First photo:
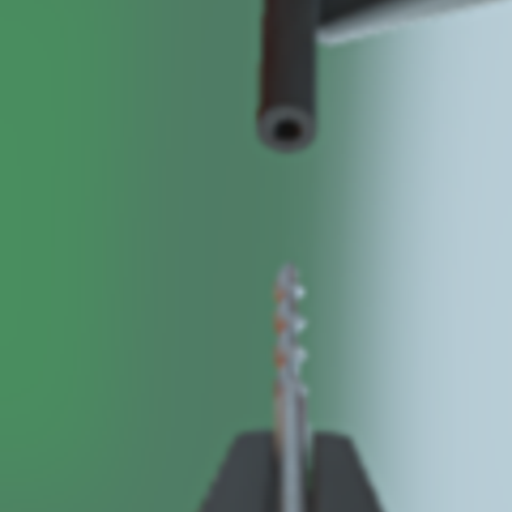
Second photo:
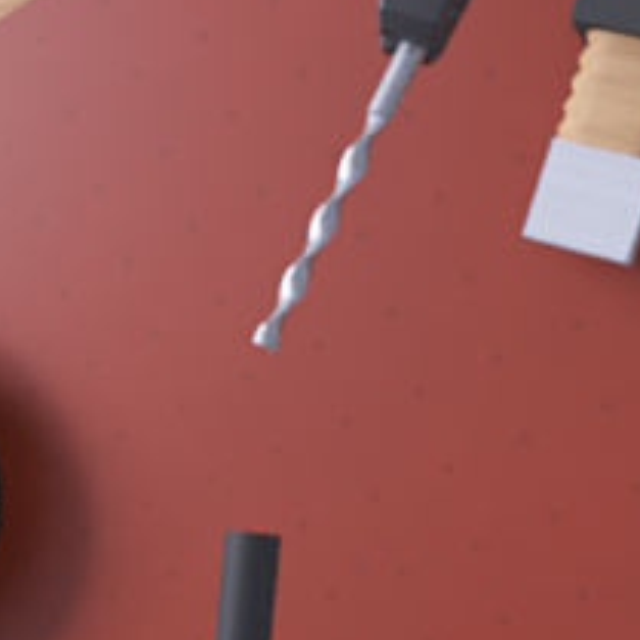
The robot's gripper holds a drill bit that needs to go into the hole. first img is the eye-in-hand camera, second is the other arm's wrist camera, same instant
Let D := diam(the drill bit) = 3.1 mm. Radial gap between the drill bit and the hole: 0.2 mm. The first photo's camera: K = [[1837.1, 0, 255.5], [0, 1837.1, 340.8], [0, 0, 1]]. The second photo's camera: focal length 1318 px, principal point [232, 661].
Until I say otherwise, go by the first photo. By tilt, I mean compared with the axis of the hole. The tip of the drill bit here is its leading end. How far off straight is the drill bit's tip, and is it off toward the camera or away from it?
22°, away from the camera

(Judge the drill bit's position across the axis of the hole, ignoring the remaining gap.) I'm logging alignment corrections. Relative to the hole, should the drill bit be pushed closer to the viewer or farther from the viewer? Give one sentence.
It should be pushed closer to the viewer.
